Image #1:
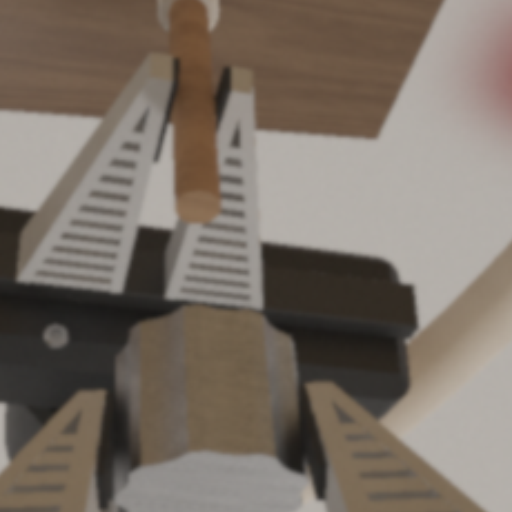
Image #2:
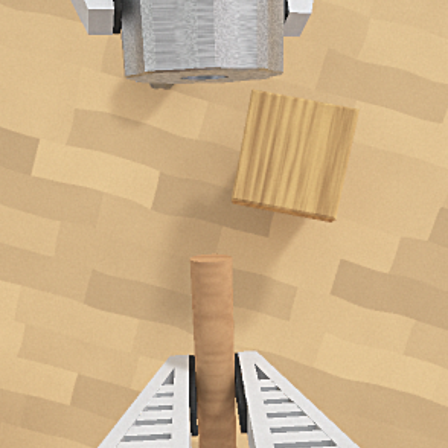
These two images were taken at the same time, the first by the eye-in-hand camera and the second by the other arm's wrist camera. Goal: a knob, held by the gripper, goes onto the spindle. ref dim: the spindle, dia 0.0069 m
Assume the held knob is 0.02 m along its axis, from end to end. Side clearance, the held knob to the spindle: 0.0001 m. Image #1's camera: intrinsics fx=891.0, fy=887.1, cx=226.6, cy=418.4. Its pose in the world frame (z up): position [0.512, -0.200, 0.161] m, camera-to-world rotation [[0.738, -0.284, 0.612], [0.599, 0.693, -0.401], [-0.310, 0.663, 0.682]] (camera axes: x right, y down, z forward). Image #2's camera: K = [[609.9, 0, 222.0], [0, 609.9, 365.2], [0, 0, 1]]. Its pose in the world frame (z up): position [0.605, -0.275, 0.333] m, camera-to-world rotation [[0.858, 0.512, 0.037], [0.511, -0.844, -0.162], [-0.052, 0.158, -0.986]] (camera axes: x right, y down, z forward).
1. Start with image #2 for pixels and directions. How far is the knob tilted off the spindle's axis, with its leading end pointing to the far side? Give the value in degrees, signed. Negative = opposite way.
0
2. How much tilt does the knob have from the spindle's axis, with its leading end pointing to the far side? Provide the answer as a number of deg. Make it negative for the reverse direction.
0
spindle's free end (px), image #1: (198, 207)
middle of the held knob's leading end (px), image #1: (205, 357)
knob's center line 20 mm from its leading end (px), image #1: (212, 493)
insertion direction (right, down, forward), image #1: [-0.05, -0.86, 0.51]
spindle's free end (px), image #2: (210, 258)
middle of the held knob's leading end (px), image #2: (204, 77)
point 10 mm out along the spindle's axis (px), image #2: (208, 195)
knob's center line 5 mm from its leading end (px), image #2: (202, 39)
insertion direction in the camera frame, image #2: [0.03, 0.93, 0.36]
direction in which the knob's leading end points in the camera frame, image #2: [0.03, 0.93, 0.36]
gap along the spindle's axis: 26.9 mm
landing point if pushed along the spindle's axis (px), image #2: (210, 258)
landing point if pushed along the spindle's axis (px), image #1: (198, 207)
